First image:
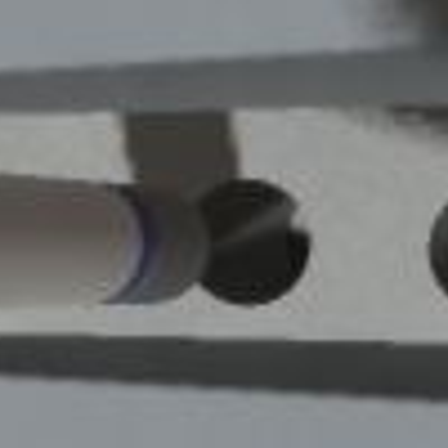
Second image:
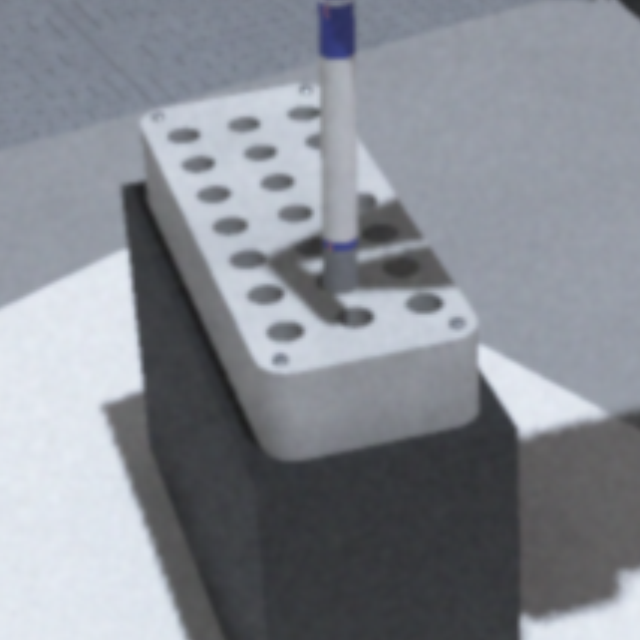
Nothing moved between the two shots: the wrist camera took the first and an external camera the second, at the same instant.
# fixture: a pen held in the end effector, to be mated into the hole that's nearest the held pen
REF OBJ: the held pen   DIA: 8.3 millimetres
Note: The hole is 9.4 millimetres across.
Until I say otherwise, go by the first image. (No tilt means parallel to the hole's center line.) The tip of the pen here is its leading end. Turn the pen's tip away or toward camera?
toward
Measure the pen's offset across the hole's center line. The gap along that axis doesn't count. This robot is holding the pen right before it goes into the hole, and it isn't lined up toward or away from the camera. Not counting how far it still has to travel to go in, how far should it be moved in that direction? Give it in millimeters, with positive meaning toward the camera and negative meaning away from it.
+3.2 mm
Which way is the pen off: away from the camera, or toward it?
away
